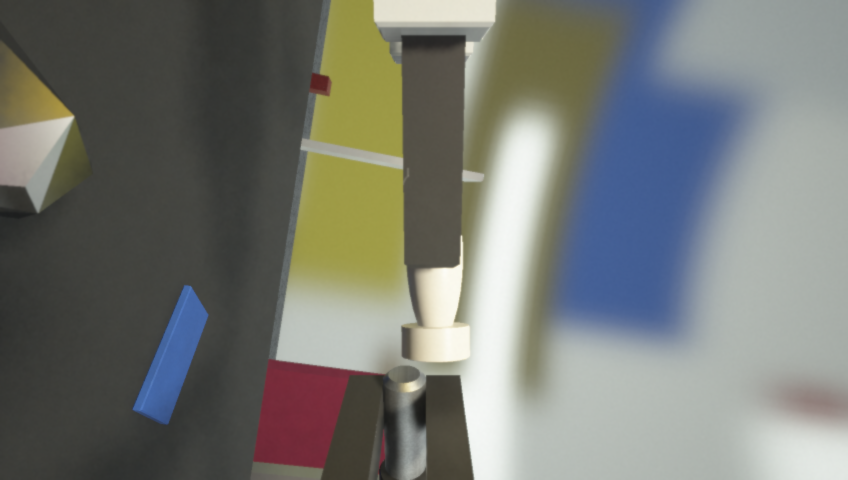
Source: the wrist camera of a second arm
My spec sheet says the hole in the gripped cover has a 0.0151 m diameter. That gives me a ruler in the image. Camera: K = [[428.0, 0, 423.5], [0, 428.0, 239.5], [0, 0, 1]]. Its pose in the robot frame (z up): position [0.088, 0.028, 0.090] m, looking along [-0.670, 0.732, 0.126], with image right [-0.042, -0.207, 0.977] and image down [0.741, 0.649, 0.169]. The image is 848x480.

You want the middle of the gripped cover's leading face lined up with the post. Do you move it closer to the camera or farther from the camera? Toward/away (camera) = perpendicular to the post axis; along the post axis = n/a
Closer
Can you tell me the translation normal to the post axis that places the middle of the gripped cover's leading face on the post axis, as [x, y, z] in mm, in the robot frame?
[4.1, -0.1, -10.7]
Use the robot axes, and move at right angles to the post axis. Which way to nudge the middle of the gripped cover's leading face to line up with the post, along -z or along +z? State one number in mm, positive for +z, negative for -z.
-10.7
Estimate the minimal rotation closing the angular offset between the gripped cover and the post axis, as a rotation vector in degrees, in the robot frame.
[-1, -4, 20]
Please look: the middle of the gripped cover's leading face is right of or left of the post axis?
Right
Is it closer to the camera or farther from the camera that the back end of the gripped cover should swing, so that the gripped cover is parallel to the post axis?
Closer
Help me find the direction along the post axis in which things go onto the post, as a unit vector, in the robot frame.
[0.54, 0.82, 0.20]
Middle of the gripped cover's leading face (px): (435, 355)
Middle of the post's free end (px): (404, 373)
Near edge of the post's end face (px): (403, 383)
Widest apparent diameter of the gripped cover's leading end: 68 px
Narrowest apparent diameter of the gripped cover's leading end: 12 px
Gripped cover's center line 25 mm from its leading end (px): (434, 282)
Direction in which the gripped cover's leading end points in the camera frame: [0.01, 1.00, -0.10]
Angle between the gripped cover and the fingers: 21 degrees
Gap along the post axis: 4.2 mm
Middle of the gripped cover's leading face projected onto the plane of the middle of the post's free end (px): (435, 366)
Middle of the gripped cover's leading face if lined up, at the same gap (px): (404, 362)
